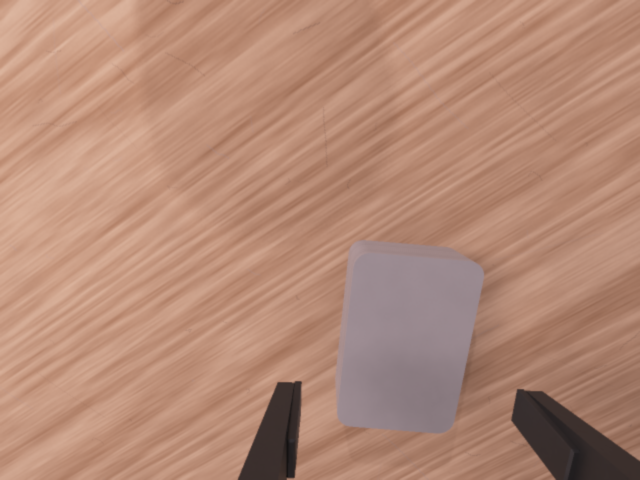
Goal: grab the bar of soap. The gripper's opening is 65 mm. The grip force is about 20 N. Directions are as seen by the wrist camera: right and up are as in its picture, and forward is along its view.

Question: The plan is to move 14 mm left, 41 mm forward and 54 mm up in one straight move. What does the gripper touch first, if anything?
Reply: The bar of soap

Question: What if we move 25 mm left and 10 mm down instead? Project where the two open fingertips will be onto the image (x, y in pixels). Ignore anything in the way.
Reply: (220, 430) and (431, 437)

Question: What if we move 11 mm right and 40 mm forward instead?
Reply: (331, 351) and (480, 356)

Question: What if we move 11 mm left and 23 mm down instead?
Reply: (266, 471) and (478, 479)

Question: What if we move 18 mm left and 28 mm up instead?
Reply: (244, 306) and (455, 314)

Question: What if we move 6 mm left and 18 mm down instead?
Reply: (282, 455) and (494, 463)

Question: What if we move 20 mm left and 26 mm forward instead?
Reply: (254, 363) and (420, 369)
